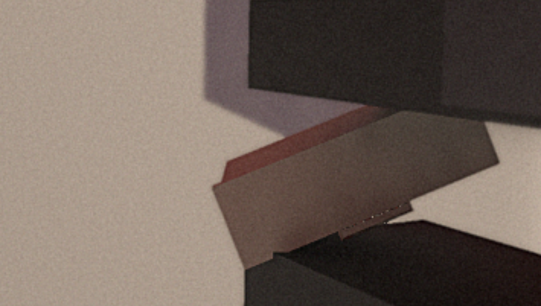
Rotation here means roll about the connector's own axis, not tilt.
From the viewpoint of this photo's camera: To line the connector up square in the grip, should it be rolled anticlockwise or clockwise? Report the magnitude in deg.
22.5° clockwise

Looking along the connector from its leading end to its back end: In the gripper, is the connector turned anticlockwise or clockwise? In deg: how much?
22.5° clockwise

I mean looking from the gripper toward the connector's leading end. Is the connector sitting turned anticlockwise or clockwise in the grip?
Anticlockwise

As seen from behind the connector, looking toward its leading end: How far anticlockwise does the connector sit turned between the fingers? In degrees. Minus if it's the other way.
+22.5
